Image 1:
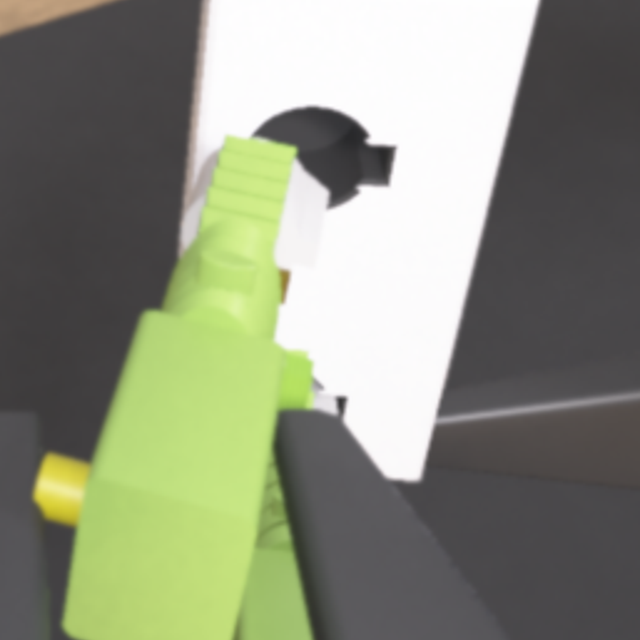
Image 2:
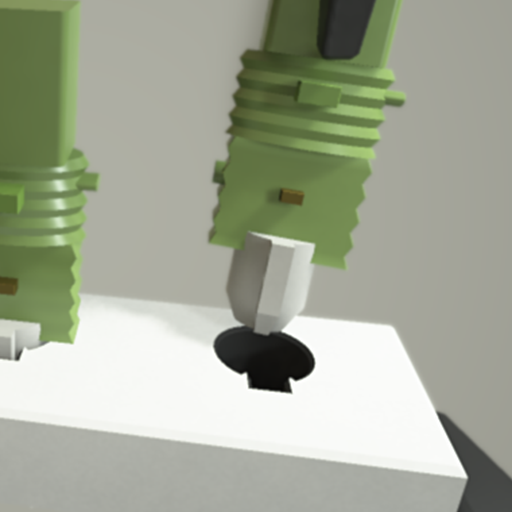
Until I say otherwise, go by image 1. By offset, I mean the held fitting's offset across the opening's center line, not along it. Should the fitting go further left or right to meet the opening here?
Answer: right
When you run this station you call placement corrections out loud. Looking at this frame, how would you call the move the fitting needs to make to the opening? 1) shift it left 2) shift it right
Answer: 2
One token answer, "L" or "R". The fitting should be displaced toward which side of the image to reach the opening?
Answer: R
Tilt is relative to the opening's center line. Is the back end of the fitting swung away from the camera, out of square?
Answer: No
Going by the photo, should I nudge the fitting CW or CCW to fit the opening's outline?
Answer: Nudge it 4° CCW.
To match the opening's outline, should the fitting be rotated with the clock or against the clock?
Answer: against
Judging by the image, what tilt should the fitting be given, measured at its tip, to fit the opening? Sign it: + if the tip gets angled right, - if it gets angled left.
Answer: -9°
